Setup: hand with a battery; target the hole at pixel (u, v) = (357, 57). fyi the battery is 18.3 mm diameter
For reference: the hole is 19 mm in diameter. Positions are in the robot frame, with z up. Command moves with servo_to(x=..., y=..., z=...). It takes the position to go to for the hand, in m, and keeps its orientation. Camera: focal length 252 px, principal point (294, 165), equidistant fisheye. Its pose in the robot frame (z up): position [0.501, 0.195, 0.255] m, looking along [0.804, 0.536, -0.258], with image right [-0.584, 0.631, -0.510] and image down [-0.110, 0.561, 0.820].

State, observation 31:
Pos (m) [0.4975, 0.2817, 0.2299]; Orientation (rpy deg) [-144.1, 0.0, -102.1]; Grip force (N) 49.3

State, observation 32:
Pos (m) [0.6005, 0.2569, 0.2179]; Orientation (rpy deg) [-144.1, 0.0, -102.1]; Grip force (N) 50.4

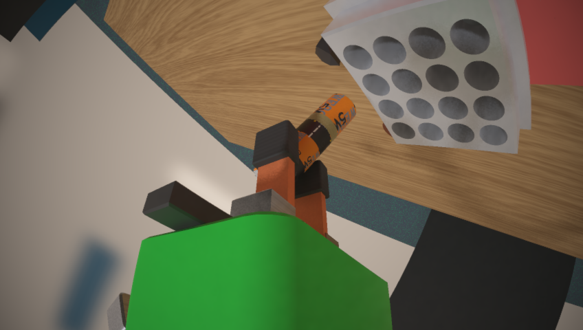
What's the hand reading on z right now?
0.2179 m
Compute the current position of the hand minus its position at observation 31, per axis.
[0.1030, -0.0248, -0.0120]
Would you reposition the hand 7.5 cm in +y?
servo_to(x=0.6005, y=0.3319, z=0.2179)
